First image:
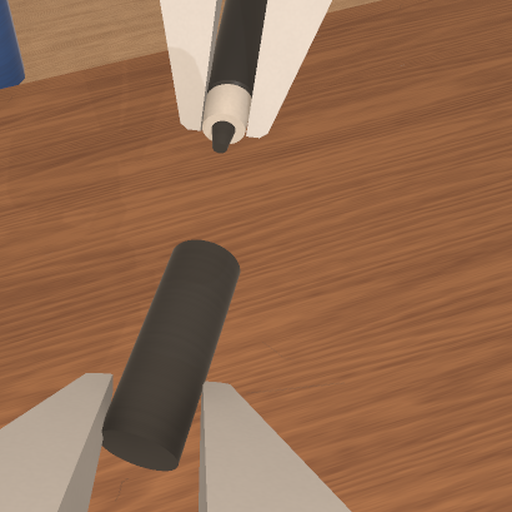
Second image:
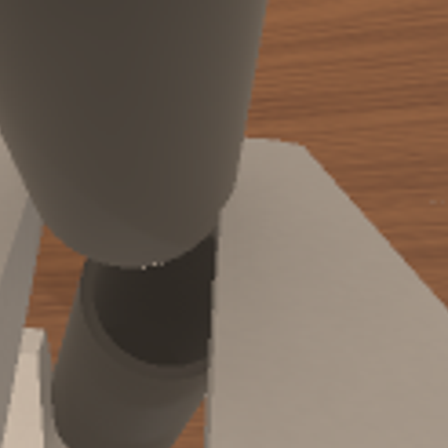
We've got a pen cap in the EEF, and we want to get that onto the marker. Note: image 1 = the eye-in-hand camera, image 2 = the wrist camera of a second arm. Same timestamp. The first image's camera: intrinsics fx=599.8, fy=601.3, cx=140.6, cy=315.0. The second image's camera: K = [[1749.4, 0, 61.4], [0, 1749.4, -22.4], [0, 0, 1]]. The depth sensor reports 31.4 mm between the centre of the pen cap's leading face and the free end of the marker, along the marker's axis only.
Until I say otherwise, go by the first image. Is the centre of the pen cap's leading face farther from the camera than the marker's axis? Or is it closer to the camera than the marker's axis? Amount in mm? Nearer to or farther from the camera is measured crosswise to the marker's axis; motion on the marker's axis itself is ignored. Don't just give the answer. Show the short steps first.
Leading end at [205, 263], marker at [219, 148]
Gap along the axis ≈ 31.4 mm
Pushed straight on, it lands at [229, 144]
Its miss has a component of 6.0 px closer to the camera
Scale that way ≈ 2.95 px/mm
Offset = 6.0 / 2.95 = 2.0 mm
So: 2.0 mm closer
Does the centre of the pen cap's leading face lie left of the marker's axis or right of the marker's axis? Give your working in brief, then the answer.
Leading end at [205, 263], marker at [219, 148]
Gap along the axis ≈ 31.4 mm
Pushed straight on, it lands at [229, 144]
Its miss has a component of 8.3 px right
Scale that way ≈ 4.39 px/mm
Offset = 8.3 / 4.39 = 1.9 mm
So: Right
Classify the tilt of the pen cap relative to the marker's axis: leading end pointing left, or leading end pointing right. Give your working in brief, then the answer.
Leading end at [205, 263]
30 mm back along its center line: [160, 388]
If it were straight, that would be at [178, 402]
The difference has a component of 20.6 px left
At about 5.47 px/mm, that's 20.6 / 5.47 = 3.8 mm
Its back end leans asin(3.8 / 30) = 7° that way, so its leading end points right
So: Right
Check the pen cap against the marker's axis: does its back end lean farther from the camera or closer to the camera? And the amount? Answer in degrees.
9° closer
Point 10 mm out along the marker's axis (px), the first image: [212, 183]
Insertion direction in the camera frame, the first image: [0.21, -0.89, 0.39]
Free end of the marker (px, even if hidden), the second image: [136, 203]
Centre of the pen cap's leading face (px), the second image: [167, 291]
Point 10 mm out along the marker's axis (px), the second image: [139, 226]
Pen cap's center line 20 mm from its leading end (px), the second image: [141, 349]
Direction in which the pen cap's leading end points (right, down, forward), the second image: [0.07, -0.43, -0.90]
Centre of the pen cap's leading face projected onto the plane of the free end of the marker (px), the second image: [164, 233]
